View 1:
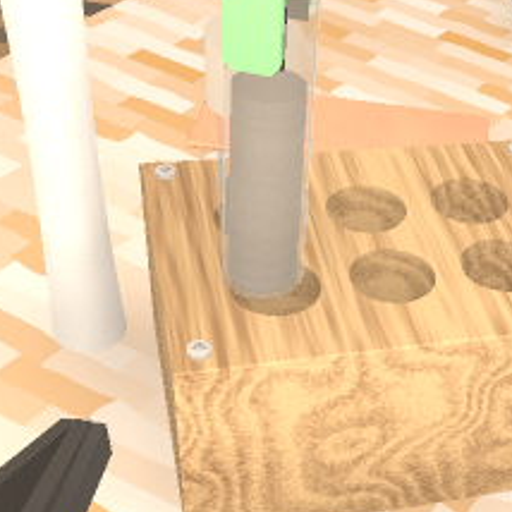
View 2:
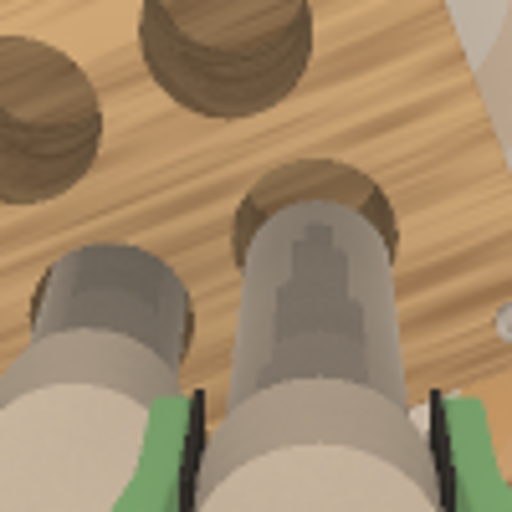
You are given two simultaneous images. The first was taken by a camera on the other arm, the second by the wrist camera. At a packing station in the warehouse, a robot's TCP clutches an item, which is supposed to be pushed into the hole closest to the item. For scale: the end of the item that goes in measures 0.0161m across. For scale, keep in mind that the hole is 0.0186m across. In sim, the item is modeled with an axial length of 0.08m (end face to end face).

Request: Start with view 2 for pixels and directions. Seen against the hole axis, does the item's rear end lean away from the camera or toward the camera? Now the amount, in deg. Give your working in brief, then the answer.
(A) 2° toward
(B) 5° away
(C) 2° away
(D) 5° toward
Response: If it were straight, the item would be seen about 18° from end-on
It's seen about 16° from end-on
Its rear end leans 18 - 16 = 2° toward the camera, so its tip points away from the camera
Final answer: A
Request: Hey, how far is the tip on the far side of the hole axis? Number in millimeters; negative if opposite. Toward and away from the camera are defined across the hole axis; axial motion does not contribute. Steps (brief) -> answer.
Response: View 2: tip at (317, 269), hole at (315, 239)
View 1: tip at (262, 277), hole at (276, 286)
Let g be the gap along the axis, d the offset away from view 2's camera, and s the offset to the right in view 2
s ≈ 0.0 mm
In view 2 it looks 3.3 mm out along the axis: 0.29 g + 0.96 d = 3.3
In view 1 it looks 1.8 mm out along the axis: 0.78 g + 0.1 d - 0.62 s = 1.8
Solving: g = 1.9 mm, d = 2.9 mm
Final answer: 2.9
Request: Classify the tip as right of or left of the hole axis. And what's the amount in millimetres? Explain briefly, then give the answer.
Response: Tip at (317, 269), hole at (315, 239)
Gap along the axis ≈ 2.0 mm
Pushed straight in, it lands at (317, 263)
Its miss has a component of 0.2 px right
Scale that way ≈ 8.99 px/mm
Offset = 0.2 / 8.99 = 0.0 mm
Final answer: 0.0 mm
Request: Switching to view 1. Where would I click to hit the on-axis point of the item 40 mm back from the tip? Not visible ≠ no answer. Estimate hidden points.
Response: (268, 104)
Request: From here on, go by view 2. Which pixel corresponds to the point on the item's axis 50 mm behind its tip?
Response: (317, 426)
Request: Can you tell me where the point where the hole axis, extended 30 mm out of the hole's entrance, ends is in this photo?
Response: (321, 330)
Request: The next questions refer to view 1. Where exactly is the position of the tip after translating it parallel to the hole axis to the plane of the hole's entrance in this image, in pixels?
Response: (262, 285)
